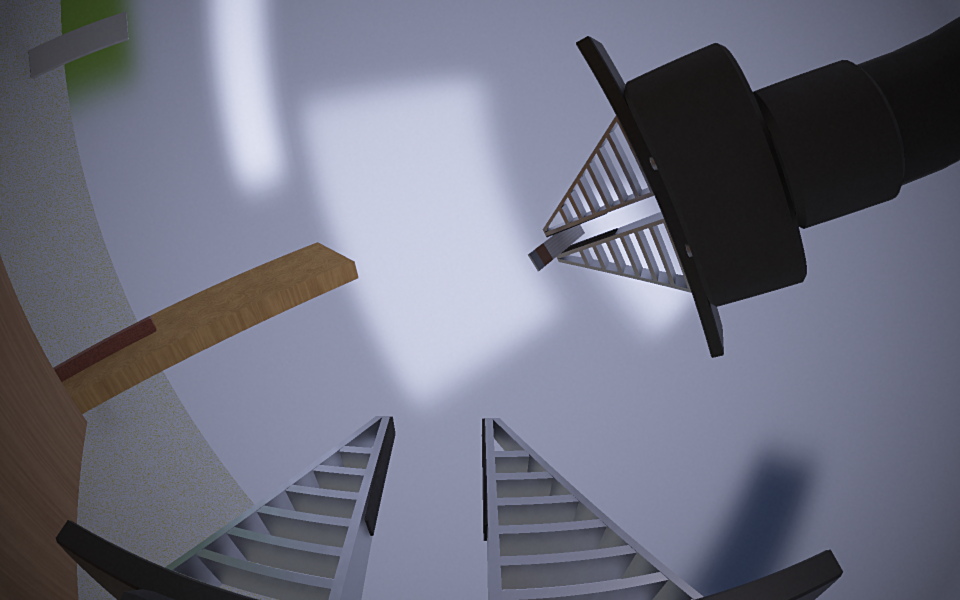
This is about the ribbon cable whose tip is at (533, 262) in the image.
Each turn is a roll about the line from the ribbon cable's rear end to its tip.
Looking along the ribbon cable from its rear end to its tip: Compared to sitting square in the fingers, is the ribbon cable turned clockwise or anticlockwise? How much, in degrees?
clockwise, 7°

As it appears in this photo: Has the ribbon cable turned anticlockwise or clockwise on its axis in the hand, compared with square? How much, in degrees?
anticlockwise, 7°

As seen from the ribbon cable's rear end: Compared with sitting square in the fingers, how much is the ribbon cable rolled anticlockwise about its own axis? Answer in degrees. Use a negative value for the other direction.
-7
